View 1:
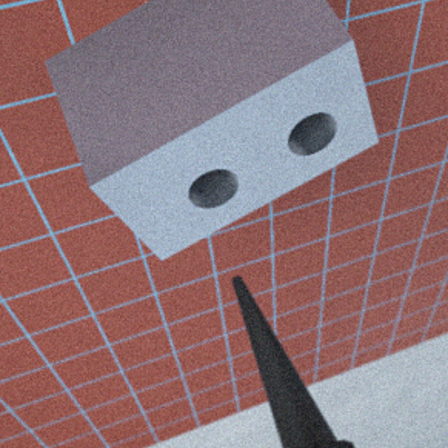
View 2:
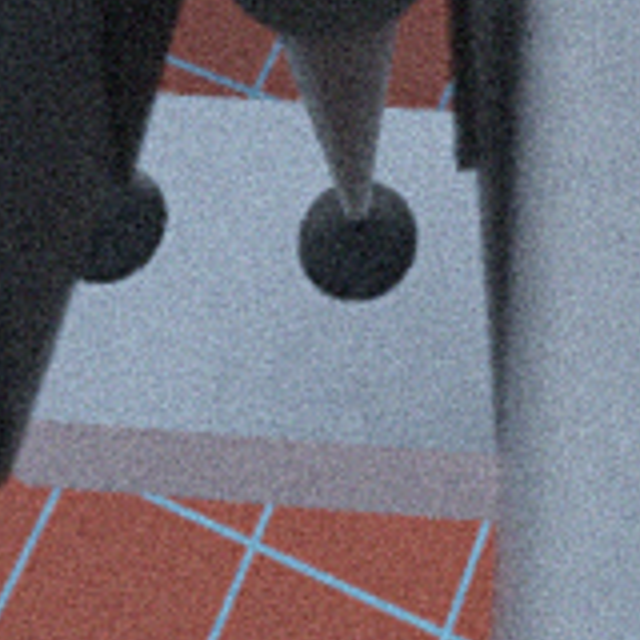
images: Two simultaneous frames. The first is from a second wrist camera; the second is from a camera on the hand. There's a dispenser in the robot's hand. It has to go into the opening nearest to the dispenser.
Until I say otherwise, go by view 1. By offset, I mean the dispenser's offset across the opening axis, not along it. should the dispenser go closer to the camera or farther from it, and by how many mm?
farther from the camera, 4 mm

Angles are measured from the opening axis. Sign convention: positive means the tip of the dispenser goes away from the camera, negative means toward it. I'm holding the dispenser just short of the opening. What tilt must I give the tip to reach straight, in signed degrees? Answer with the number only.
9

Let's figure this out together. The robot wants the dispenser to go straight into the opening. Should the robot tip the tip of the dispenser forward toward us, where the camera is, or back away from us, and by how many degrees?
Back away from us, 9 degrees.

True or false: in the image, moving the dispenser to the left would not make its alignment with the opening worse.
False

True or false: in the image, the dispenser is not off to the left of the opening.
False
